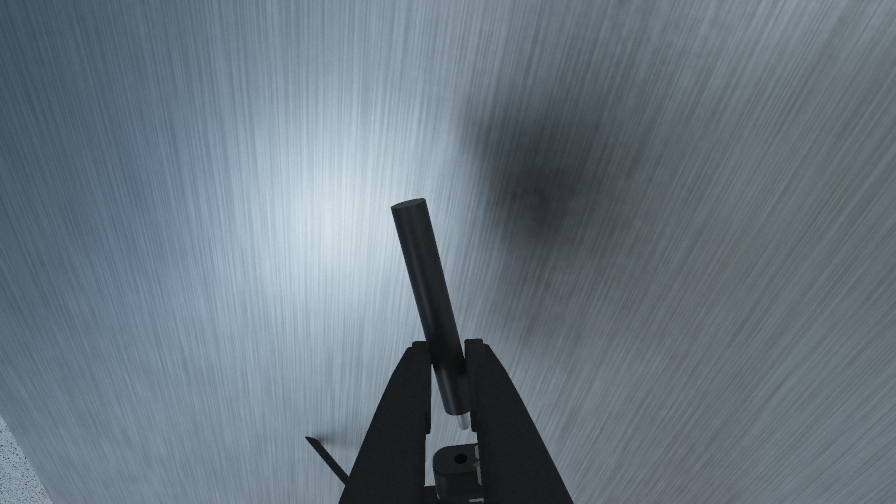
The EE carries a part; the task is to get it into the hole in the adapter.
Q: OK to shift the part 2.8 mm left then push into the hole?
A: Not yet. Swing the part's tail end 6° right and 4° toward the camera, pivoting on its leading end. Then make that move, and slide it straight in.
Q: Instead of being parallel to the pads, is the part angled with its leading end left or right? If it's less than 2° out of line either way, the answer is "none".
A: right
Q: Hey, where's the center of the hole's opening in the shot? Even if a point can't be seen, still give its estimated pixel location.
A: (460,458)
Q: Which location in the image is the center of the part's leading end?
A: (465,426)
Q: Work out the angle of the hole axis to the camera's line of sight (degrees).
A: 46
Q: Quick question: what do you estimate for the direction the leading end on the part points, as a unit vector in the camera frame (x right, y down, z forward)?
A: [0.22, 0.93, 0.28]
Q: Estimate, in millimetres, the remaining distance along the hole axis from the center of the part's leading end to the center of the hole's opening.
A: 13.0 mm
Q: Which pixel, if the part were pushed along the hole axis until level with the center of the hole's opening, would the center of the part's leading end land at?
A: (468,458)
